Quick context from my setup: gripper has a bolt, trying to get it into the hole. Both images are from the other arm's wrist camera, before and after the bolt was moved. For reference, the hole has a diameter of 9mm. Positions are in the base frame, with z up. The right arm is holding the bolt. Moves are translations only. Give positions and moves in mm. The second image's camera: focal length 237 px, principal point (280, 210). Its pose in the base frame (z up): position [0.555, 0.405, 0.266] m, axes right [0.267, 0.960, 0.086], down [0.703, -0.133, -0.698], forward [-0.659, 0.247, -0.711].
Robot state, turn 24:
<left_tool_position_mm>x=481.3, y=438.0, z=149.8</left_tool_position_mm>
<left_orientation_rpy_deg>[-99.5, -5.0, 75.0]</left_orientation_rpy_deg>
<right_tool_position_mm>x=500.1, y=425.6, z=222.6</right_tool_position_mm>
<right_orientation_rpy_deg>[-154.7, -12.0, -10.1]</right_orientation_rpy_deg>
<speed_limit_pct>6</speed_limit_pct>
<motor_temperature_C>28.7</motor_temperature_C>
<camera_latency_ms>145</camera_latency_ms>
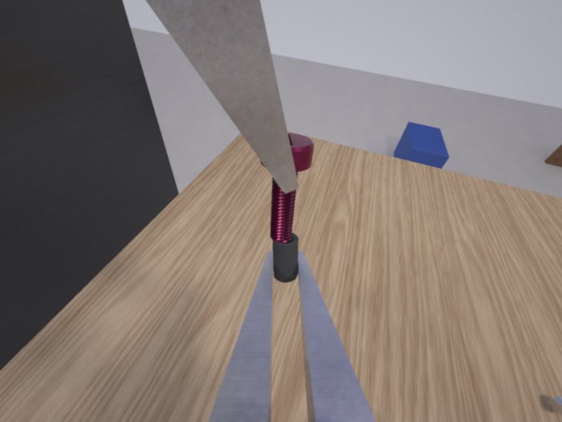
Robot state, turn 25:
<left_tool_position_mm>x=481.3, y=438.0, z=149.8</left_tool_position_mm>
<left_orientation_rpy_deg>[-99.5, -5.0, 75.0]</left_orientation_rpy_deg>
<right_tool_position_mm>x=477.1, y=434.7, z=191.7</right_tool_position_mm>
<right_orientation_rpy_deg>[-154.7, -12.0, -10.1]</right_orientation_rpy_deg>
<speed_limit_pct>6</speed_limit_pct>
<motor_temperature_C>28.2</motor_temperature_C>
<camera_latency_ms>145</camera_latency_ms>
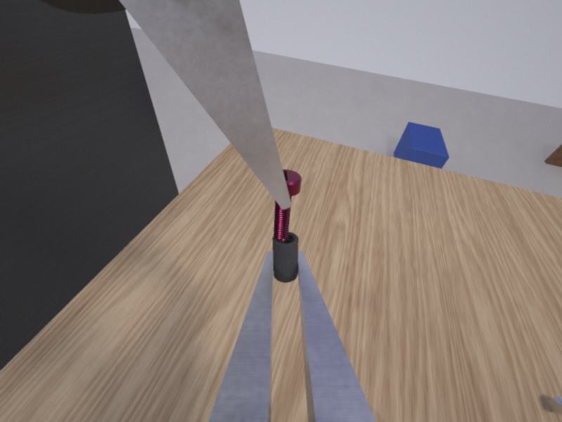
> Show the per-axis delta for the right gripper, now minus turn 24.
x=-23.0, y=9.1, z=-30.9

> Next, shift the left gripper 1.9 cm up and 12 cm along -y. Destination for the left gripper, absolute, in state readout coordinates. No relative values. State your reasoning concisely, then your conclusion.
Now at x=481.3, y=438.0, z=149.8
Move by x=0.0, y=-120.0, z=19.0
x: 481.3 + 0.0 = 481.3
y: 438.0 - 120.0 = 318.0
z: 149.8 + 19.0 = 168.8
Answer: x=481.3, y=318.0, z=168.8
